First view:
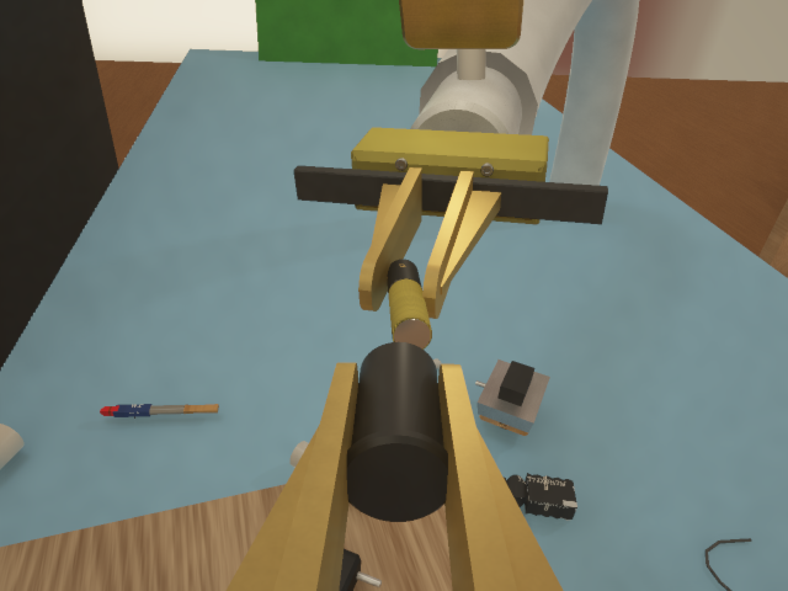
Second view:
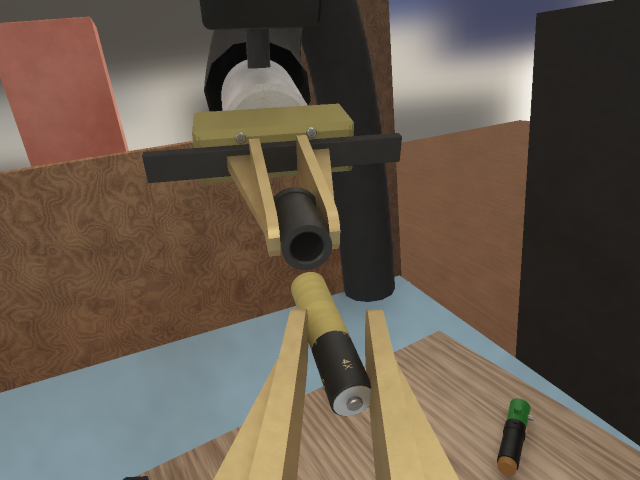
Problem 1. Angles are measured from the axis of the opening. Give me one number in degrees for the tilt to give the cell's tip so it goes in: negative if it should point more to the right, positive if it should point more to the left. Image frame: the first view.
+3°
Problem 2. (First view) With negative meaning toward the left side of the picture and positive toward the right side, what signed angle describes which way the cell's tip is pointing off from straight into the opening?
+3°
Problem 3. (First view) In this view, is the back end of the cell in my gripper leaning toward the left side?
Yes
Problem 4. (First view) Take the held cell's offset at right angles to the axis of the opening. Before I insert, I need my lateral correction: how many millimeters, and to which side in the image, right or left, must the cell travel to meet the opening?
3 mm, left
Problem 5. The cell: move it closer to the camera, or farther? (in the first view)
Closer
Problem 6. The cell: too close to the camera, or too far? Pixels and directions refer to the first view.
Too far
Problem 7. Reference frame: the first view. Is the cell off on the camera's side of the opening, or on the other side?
the other side
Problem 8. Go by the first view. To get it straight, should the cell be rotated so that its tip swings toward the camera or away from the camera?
Away from the camera
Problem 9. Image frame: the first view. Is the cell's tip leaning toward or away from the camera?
It's leaning toward the camera.
